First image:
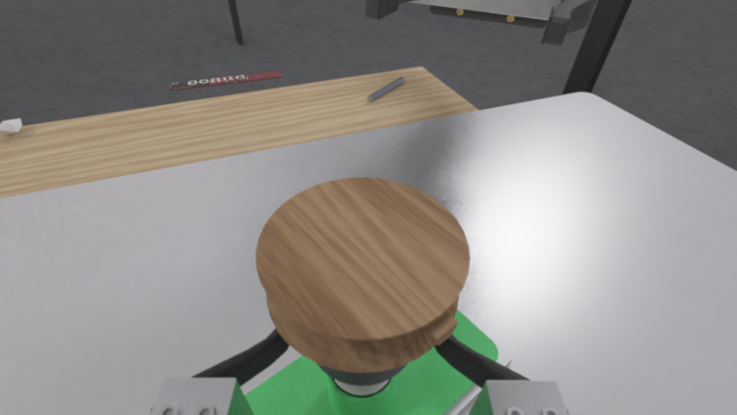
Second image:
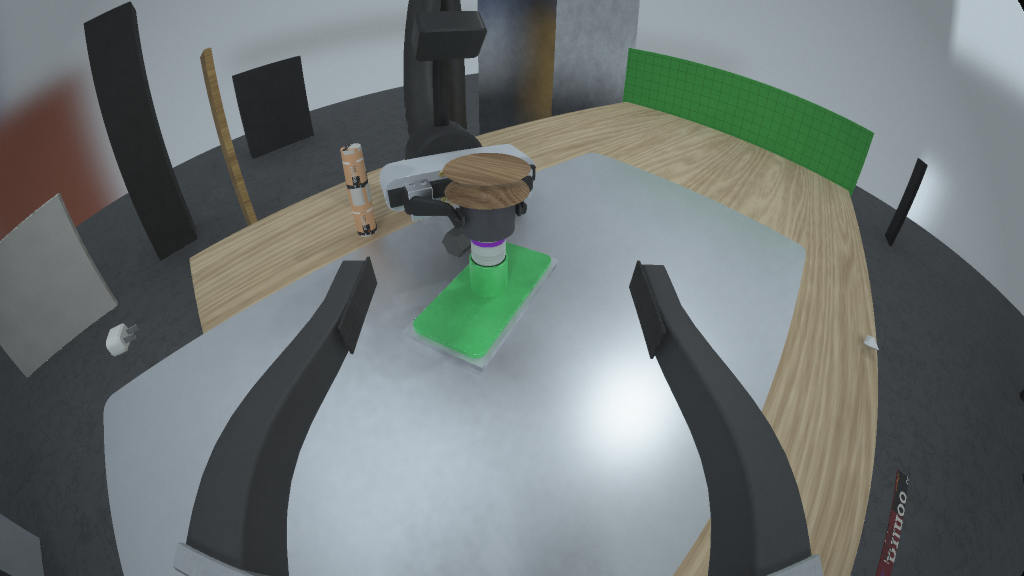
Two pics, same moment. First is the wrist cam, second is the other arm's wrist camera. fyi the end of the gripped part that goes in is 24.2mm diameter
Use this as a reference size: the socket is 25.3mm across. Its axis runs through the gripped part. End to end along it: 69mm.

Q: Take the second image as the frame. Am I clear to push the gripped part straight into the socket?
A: Yes. It's lined up and straight, so push it straight in.
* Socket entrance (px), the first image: (361, 363)
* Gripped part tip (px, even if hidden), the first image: (361, 363)
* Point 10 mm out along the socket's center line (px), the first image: (362, 350)
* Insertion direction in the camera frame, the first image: [-0.02, 0.74, 0.67]
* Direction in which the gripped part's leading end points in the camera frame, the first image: [-0.02, 0.74, 0.67]
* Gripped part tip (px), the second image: (488, 256)
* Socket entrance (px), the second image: (488, 256)
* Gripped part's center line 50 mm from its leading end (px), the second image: (487, 193)
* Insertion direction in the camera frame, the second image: [-0.01, 0.75, 0.66]
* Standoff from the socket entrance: 0.2 mm
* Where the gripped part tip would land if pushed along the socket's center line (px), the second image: (488, 256)
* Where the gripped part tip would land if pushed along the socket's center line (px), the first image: (361, 363)

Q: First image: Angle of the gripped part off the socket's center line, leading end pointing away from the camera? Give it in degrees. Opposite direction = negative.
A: 0

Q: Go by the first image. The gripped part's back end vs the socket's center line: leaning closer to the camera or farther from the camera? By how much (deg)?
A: 0°
